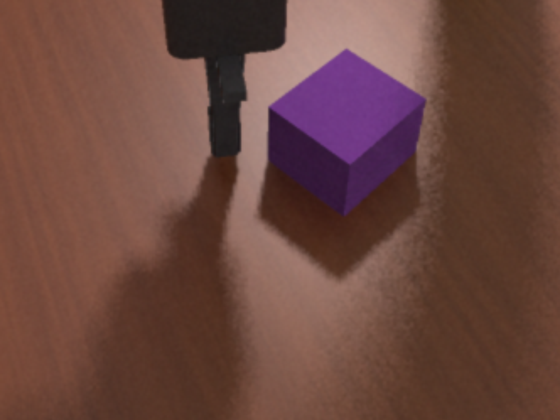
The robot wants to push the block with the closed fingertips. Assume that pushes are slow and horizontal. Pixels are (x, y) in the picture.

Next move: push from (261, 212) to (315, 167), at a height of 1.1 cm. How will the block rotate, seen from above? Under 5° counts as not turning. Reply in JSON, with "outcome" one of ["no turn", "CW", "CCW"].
{"outcome": "no turn"}
